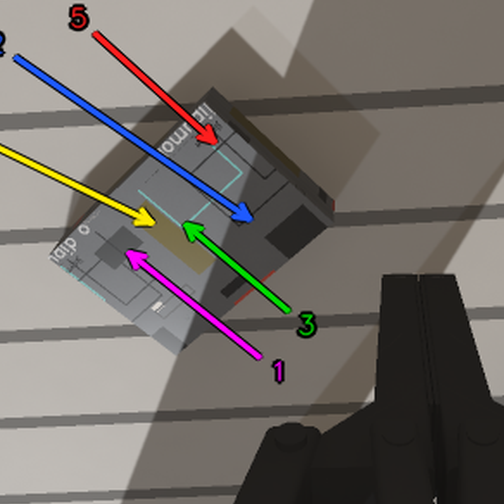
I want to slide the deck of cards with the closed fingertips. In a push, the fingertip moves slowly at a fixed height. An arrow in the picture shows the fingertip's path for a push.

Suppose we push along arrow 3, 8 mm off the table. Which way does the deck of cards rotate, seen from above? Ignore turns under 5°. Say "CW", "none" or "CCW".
none
